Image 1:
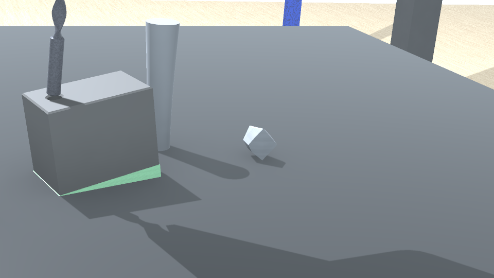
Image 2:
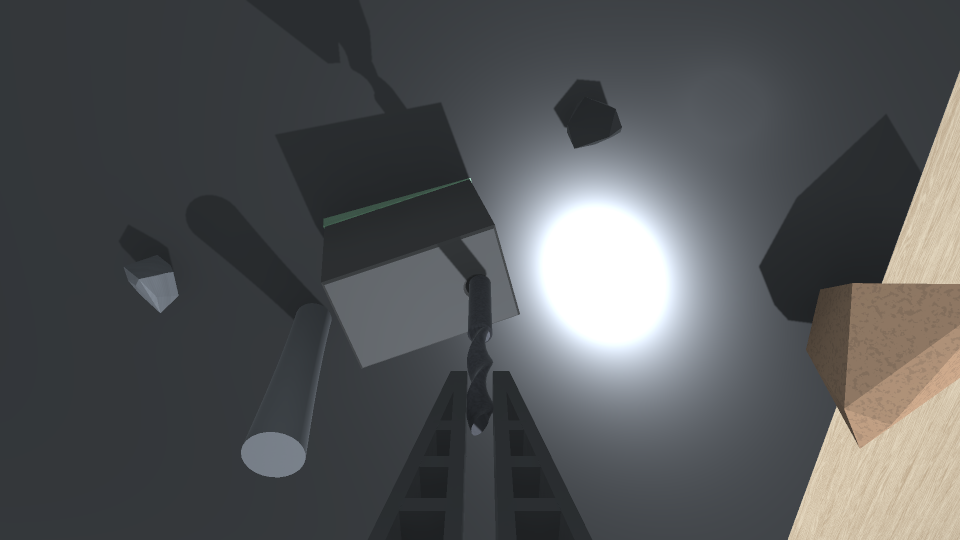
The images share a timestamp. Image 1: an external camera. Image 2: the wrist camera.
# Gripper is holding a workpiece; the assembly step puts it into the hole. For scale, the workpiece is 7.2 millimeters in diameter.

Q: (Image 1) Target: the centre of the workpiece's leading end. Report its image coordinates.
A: [53, 94]
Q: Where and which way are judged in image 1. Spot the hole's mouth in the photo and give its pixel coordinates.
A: [54, 96]
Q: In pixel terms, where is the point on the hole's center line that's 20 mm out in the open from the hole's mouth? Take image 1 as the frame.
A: [49, 60]
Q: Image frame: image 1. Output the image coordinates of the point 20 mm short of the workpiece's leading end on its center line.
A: [56, 57]
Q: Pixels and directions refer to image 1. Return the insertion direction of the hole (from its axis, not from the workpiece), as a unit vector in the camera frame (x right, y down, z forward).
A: [0.03, 0.91, 0.41]
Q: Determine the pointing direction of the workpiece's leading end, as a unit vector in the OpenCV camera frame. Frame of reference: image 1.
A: [-0.15, 0.93, 0.33]
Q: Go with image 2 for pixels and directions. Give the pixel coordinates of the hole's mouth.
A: [477, 286]
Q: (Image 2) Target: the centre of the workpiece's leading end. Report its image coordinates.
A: [480, 283]
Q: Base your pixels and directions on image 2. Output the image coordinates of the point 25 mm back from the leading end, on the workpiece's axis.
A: [480, 324]
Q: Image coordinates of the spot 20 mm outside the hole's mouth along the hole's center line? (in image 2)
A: [489, 317]
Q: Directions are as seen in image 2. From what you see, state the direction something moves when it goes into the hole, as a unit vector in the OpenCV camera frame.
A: [-0.19, -0.45, 0.87]
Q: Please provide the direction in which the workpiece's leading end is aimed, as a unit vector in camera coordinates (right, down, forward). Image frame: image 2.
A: [0.00, -0.47, 0.88]
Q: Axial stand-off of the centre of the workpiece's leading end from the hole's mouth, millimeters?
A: 2.1 mm
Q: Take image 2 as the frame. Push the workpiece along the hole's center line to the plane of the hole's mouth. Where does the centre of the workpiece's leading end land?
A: [478, 280]
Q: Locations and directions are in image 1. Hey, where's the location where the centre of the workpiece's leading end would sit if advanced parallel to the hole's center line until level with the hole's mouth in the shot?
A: [53, 98]
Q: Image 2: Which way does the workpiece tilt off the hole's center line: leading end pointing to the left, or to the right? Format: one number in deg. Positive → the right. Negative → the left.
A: +11
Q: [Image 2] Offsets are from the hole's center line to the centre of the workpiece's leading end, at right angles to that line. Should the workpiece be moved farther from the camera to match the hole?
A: Yes
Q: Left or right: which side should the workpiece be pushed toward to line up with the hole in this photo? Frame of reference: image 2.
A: left
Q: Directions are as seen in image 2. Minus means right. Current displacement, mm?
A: -1.2 mm
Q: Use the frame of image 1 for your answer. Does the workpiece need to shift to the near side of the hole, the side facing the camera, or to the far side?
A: far
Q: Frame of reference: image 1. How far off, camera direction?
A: 2.3 mm too close to the camera.
